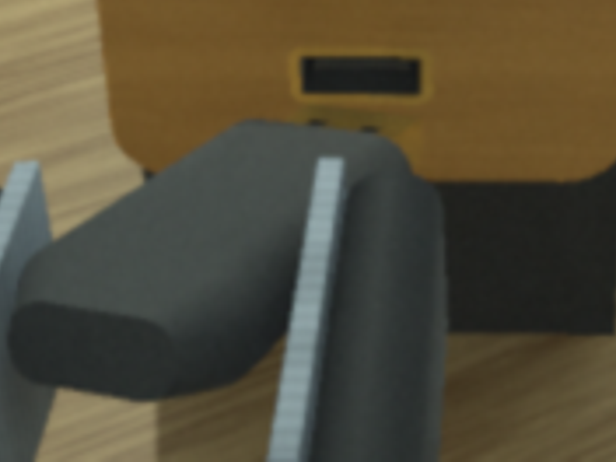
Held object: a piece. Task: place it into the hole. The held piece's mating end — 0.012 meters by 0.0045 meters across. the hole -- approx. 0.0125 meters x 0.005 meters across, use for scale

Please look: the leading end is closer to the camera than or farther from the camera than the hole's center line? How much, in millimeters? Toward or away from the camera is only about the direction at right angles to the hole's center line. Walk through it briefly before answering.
Leading end at (363, 132), hole at (361, 75)
Gap along the axis ≈ 8.8 mm
Pushed straight in, it lands at (372, 72)
Its miss has a component of 4.5 px closer to the camera
Scale that way ≈ 7.73 px/mm
Offset = 4.5 / 7.73 = 0.6 mm
Final answer: Closer, 0.6 mm
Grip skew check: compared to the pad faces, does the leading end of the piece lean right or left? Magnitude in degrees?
Right, 15 degrees
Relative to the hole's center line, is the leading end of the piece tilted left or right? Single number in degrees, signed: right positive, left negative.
18
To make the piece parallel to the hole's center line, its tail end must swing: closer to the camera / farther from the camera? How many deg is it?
Farther, 24 degrees
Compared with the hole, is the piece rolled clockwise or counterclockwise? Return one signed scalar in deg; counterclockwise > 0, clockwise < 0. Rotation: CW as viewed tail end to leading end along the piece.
2
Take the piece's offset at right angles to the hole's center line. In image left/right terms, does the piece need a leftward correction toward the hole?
Yes
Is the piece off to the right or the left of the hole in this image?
The right
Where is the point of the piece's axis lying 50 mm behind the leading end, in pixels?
(95, 347)
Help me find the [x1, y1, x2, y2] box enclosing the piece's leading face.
[305, 102, 423, 164]
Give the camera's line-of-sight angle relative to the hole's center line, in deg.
41 degrees
